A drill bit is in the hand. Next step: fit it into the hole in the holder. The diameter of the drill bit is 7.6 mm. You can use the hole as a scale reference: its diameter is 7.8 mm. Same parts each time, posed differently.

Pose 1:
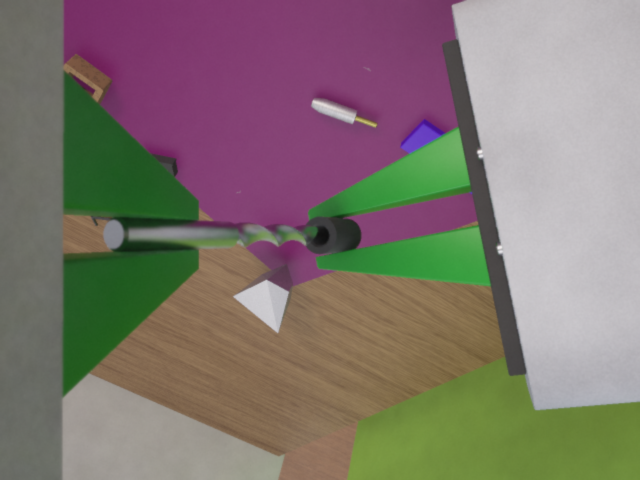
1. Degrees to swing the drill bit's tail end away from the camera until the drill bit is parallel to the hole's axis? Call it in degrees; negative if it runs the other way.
0
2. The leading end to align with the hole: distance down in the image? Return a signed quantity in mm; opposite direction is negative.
0
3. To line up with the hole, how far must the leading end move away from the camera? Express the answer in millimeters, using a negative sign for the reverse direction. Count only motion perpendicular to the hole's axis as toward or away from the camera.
0
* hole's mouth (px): (319, 235)

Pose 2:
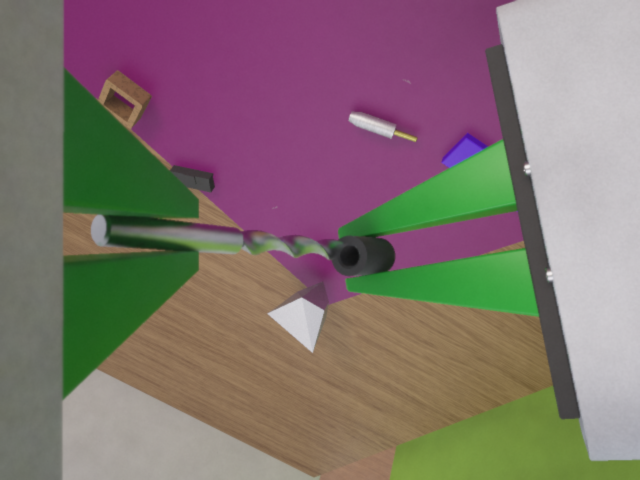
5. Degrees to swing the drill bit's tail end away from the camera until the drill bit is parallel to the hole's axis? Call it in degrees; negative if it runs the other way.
-5
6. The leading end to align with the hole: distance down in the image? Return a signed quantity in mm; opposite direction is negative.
+2
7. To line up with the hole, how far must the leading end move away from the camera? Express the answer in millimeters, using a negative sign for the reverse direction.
-4
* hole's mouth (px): (348, 255)
